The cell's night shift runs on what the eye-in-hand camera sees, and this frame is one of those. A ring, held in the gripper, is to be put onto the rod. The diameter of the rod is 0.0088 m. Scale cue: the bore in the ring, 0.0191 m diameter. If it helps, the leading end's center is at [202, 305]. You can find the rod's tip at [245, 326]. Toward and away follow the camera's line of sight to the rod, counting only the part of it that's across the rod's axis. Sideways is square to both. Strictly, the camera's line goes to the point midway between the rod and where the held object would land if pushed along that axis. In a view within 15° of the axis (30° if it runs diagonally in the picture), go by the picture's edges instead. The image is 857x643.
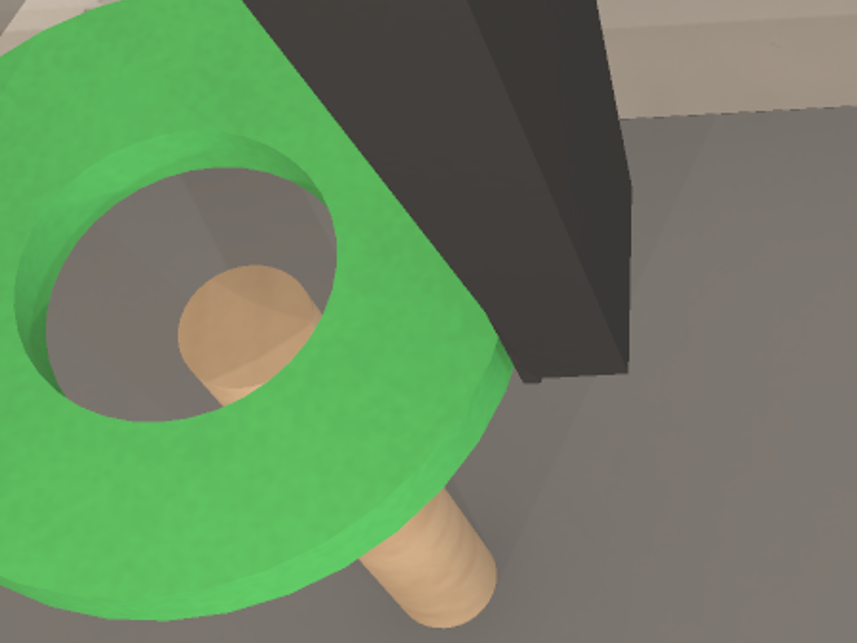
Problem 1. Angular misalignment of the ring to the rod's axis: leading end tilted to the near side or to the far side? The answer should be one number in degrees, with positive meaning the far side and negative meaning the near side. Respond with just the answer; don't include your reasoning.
0

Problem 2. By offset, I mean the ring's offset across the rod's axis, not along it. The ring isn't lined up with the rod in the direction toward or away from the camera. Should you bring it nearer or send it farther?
Farther
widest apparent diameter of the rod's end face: 140 px
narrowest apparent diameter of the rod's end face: 117 px
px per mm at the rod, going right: 15.9
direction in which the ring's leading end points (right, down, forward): [0.05, 0.38, 0.92]
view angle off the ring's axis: 33°

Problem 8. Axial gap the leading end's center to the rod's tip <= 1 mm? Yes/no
no
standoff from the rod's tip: 8 mm
